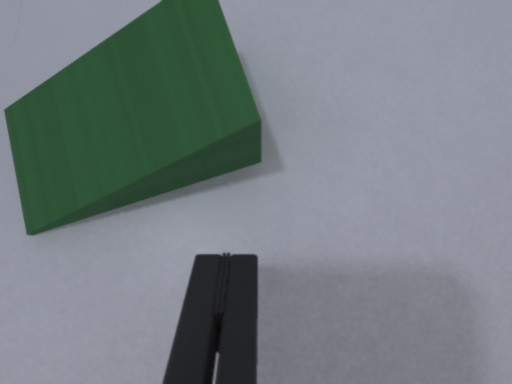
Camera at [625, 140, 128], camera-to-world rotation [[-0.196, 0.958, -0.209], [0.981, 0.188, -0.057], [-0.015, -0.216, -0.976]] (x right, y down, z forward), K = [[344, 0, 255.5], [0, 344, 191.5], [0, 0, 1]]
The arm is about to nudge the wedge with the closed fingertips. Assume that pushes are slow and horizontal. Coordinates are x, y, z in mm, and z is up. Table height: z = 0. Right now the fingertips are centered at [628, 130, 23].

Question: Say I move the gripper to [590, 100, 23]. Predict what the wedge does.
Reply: It slides along with almost no turn.

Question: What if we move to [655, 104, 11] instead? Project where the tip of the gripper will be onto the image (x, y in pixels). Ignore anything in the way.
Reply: [133, 343]

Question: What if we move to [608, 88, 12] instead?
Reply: [125, 189]
